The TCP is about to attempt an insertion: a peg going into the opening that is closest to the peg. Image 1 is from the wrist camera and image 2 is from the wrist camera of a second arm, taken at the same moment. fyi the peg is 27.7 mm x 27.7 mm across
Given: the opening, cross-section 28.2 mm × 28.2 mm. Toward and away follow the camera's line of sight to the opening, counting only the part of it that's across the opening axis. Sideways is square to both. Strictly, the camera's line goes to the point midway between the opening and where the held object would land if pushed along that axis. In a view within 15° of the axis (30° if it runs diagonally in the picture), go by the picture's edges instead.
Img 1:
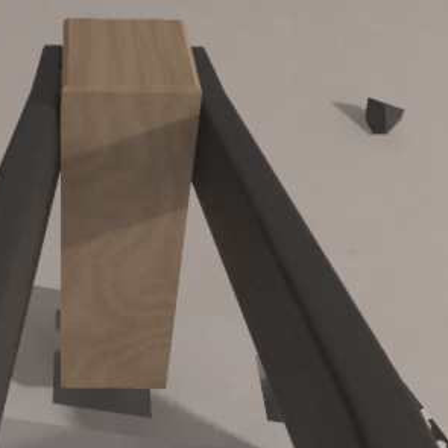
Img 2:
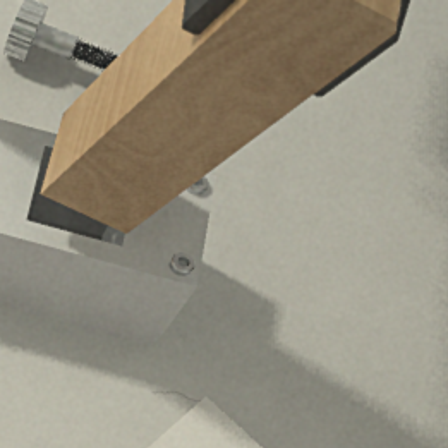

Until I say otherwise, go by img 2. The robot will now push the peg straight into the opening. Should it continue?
No. Tilt the peg's rear end 16 deg to the left and 3 deg further from the camera, pivoting on its tip. Then guide it straight in.

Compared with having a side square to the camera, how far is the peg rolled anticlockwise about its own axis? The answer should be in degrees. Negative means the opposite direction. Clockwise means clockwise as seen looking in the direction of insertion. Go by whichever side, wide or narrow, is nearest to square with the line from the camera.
28
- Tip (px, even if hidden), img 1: [111, 344]
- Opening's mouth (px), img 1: [101, 361]
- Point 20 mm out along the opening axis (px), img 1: [122, 323]
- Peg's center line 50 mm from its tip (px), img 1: [118, 214]
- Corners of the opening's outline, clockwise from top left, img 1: [55, 308], [145, 324], [151, 418], [52, 403]
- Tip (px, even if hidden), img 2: [92, 175]
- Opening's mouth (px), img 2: [82, 194]
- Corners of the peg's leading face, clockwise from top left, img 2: [63, 120], [140, 156], [121, 230], [43, 194]
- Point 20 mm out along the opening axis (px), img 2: [104, 149]
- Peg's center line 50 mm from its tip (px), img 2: [202, 78]
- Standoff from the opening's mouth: 9 mm
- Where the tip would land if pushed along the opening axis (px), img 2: [82, 194]
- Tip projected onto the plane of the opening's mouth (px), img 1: [101, 361]
